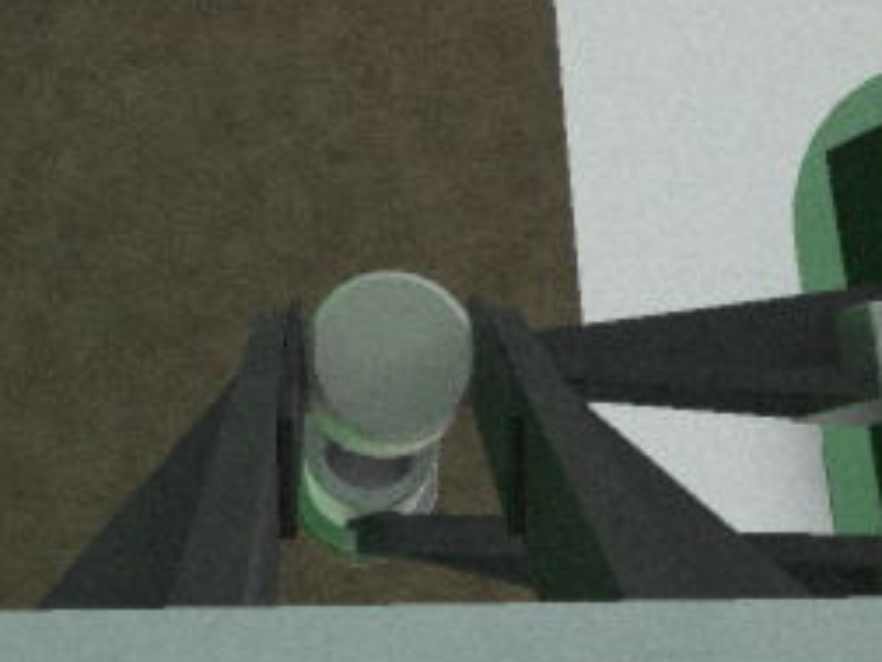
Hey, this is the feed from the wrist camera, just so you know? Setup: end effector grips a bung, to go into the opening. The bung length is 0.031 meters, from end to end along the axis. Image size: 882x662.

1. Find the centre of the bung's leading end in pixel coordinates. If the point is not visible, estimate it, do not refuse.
(367, 404)

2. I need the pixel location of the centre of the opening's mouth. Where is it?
(370, 439)

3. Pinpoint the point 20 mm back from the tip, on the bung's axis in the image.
(383, 373)

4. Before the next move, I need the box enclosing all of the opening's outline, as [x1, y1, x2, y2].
[321, 389, 420, 489]

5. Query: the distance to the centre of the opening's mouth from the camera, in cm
19.6 cm

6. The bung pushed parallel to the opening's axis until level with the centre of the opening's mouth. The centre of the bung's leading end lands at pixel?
(363, 430)

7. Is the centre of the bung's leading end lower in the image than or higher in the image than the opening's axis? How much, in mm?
Higher, 1 mm

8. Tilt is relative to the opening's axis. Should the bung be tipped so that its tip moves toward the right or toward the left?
Its tip should move toward the right.

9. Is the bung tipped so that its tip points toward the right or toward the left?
Its tip points toward the left.
